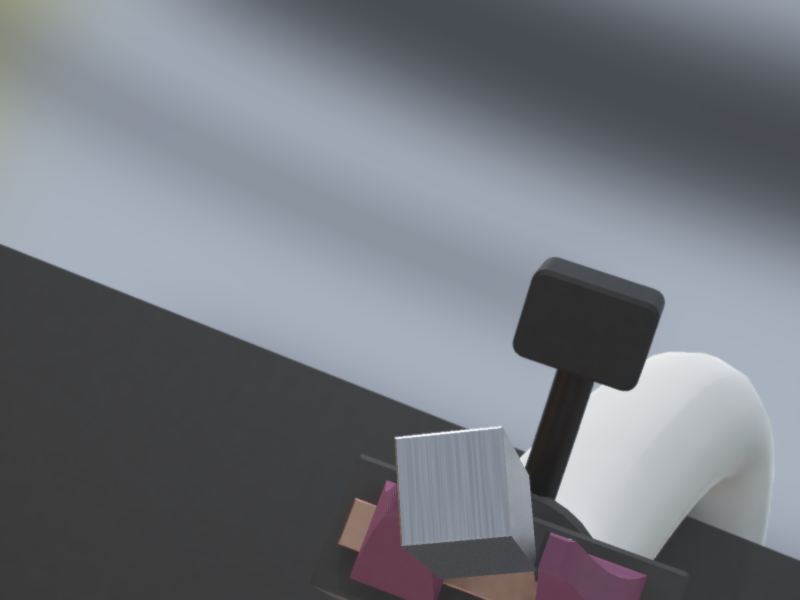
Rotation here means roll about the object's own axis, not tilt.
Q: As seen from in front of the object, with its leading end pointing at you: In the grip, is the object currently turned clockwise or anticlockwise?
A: anticlockwise
